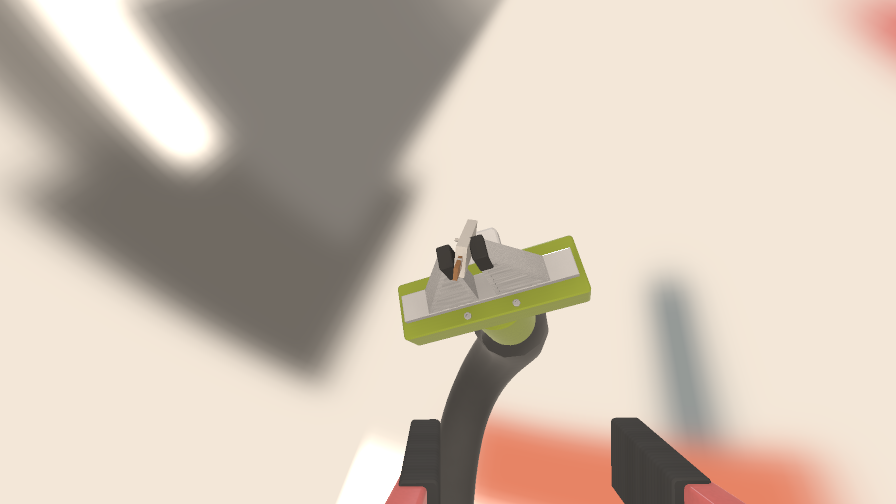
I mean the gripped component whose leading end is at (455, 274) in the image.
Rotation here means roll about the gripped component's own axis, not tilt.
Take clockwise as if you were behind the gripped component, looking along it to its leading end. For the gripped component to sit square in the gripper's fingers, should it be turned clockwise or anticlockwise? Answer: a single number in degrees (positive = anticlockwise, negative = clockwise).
-25

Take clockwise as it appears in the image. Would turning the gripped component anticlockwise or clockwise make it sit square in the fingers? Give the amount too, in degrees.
anticlockwise, 25 degrees

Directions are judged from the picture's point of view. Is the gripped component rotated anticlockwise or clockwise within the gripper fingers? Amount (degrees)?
clockwise, 25 degrees
